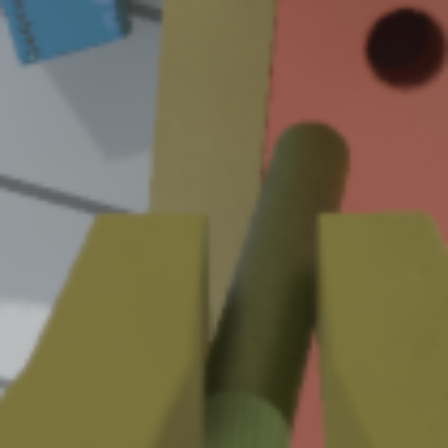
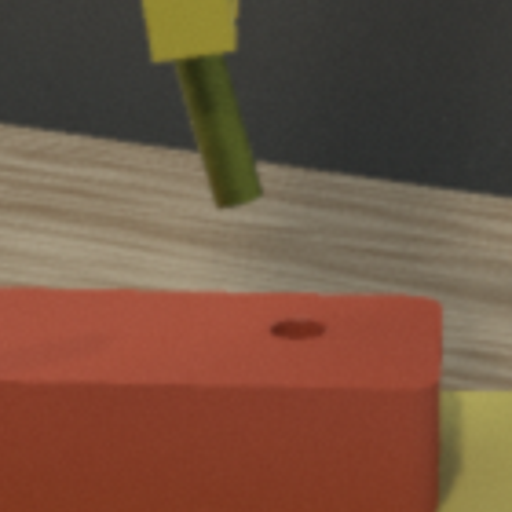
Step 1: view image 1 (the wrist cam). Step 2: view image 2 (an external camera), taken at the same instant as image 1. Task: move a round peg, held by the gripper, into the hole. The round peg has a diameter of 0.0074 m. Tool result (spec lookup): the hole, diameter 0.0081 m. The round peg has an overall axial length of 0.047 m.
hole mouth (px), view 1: [405, 49]
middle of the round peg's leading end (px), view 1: [311, 157]
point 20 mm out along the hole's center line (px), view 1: [423, 71]
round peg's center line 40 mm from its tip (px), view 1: [251, 383]
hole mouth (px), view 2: [298, 327]
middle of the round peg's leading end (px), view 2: [239, 201]
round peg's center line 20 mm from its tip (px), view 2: [202, 71]
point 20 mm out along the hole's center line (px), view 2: [298, 196]
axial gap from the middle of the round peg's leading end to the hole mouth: 16 mm
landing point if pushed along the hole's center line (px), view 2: [240, 302]
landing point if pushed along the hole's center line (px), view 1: [307, 132]

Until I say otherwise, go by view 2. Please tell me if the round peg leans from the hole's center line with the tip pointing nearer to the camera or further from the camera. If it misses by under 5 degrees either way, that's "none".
nearer

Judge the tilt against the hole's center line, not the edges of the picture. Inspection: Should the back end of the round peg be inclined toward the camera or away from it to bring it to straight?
The back end should be inclined 8° toward the camera.

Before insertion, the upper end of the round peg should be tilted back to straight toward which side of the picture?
Right

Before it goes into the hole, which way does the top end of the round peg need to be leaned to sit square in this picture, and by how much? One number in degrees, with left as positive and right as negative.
-15°

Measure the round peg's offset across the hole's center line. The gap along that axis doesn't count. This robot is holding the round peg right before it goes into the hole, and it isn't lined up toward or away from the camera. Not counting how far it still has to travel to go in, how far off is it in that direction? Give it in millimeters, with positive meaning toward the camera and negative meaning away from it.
-10 mm

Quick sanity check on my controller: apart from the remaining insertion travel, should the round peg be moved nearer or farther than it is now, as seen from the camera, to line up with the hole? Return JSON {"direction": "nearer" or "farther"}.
{"direction": "nearer"}

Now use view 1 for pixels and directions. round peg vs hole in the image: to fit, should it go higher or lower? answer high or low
high

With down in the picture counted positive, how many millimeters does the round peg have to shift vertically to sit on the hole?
-9 mm
